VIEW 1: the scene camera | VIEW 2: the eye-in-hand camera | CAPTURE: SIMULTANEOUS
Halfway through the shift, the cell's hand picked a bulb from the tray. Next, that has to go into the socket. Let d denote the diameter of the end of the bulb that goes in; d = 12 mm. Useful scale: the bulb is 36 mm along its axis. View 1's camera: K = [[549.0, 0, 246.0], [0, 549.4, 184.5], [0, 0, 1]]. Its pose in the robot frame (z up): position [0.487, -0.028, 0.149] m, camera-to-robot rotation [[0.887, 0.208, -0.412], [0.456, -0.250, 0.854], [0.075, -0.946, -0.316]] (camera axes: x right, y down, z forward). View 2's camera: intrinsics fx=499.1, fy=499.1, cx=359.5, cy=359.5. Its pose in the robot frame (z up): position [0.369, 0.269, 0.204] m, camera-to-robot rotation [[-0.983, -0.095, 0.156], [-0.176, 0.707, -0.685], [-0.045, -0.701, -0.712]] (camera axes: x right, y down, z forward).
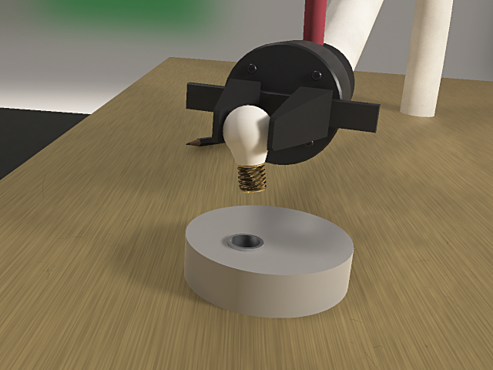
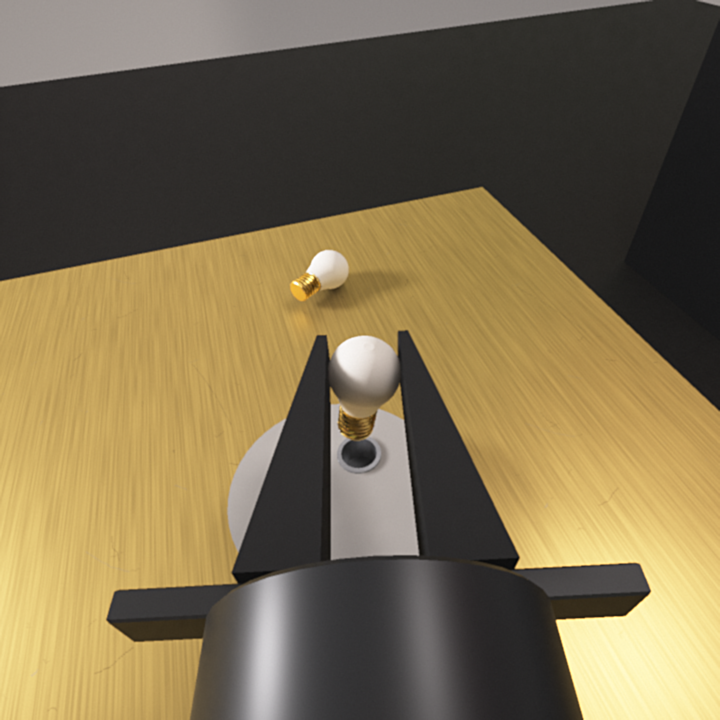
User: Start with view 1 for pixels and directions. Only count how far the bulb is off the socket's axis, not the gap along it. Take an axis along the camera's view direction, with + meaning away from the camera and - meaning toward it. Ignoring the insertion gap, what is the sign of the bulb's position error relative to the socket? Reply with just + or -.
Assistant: +
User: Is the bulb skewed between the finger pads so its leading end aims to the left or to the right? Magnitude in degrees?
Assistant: Right, 9 degrees
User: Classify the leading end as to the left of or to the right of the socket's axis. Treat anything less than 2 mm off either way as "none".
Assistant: none
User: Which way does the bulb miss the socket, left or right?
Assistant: right
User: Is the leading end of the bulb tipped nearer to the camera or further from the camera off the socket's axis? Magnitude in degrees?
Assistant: Nearer, 2 degrees
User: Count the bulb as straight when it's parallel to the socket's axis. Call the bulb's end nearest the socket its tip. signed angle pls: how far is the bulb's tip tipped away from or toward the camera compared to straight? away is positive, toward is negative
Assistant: -2°
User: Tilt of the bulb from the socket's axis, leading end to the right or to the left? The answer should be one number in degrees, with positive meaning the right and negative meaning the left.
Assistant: 9
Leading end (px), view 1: (252, 189)
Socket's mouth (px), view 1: (245, 241)
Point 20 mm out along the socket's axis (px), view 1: (248, 197)
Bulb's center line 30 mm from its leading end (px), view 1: (247, 119)
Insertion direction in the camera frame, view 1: [-0.07, 0.95, 0.32]
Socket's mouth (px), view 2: (358, 452)
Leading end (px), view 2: (355, 426)
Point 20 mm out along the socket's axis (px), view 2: (356, 418)
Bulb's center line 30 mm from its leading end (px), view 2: (366, 361)
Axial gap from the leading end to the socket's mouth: 22.2 mm
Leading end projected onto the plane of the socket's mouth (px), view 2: (358, 464)
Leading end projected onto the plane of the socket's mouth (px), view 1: (248, 236)
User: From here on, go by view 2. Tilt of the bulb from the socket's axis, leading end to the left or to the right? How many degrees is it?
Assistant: Left, 9 degrees
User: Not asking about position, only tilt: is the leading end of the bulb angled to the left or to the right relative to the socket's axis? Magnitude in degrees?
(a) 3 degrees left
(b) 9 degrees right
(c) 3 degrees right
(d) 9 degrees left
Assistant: d
